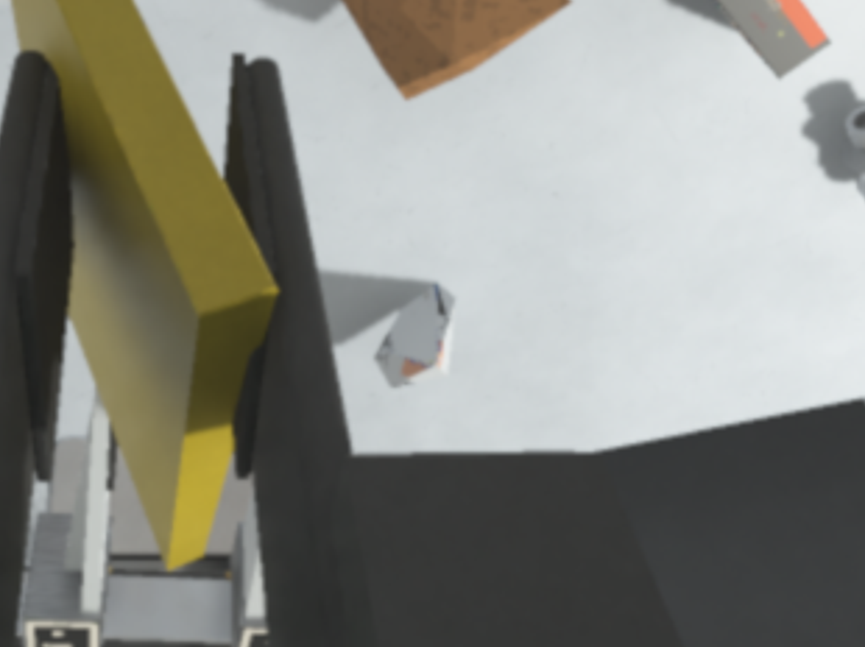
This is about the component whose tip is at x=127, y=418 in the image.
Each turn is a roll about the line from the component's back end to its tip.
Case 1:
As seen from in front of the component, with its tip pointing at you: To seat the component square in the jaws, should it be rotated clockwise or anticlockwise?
anticlockwise
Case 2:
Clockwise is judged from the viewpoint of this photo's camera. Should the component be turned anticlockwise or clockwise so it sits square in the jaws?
clockwise
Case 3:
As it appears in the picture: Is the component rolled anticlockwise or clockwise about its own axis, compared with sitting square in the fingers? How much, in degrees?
21° anticlockwise
